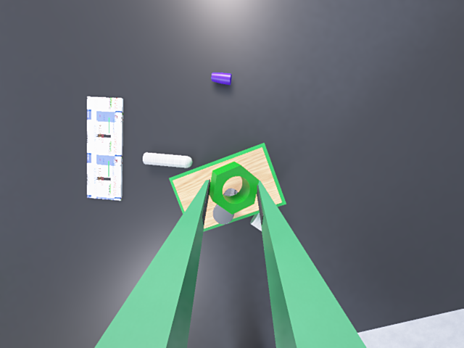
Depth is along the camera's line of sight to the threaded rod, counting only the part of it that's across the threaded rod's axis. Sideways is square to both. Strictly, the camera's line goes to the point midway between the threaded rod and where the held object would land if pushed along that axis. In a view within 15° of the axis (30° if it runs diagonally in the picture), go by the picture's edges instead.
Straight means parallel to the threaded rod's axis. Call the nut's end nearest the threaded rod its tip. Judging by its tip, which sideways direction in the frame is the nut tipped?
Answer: Left

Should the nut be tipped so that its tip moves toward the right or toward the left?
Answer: Its tip should move toward the right.

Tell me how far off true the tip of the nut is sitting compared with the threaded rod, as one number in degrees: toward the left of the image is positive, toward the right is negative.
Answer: 22°

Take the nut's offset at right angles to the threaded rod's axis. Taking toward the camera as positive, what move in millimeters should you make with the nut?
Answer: -31.1 mm

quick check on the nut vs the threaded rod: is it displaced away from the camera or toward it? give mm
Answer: toward the camera, 31.1 mm
